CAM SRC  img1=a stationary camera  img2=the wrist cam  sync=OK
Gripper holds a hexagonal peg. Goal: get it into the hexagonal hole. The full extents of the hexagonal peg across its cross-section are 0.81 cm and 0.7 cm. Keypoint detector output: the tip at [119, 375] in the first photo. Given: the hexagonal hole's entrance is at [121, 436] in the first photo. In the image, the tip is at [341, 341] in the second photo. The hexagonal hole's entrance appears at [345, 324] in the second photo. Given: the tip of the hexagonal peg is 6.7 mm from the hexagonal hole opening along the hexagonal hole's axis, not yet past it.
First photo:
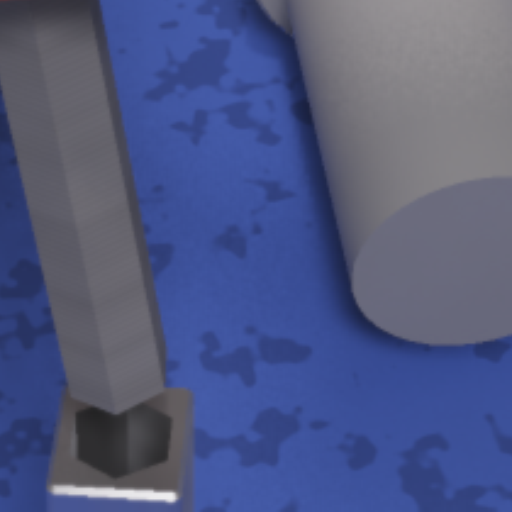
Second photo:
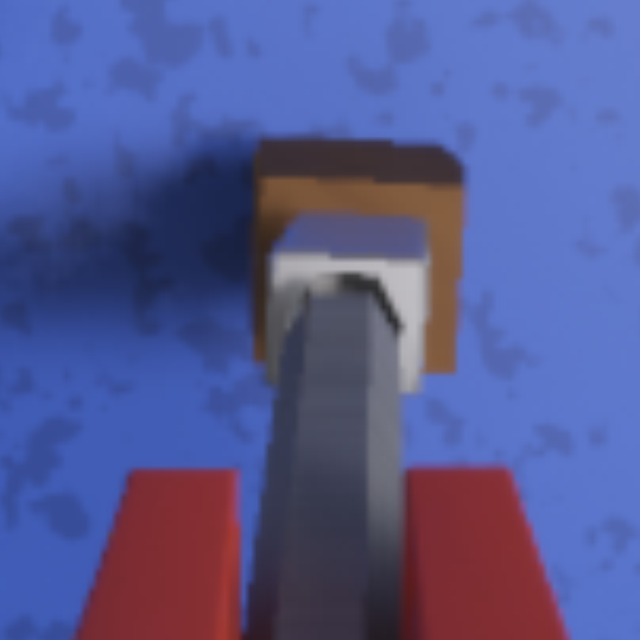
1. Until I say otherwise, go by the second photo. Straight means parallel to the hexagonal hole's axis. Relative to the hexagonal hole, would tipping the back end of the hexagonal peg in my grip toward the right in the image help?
No
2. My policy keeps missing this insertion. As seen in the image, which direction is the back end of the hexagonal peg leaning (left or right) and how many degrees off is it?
Right, 2 degrees
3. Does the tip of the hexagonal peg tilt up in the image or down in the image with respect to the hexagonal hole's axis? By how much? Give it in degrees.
Up, 7°
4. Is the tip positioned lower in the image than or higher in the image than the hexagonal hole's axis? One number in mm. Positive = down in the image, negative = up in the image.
0.1
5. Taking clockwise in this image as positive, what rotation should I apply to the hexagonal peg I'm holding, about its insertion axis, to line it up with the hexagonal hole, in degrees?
+3°
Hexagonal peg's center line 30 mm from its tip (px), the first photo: [58, 83]
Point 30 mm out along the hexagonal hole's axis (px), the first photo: [117, 145]
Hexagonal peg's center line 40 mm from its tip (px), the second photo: [328, 568]
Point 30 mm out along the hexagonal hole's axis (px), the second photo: [322, 407]
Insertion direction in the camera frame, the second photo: [0.04, -0.21, 0.98]
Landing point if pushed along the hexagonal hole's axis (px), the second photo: [345, 325]
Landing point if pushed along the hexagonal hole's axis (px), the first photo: [120, 436]
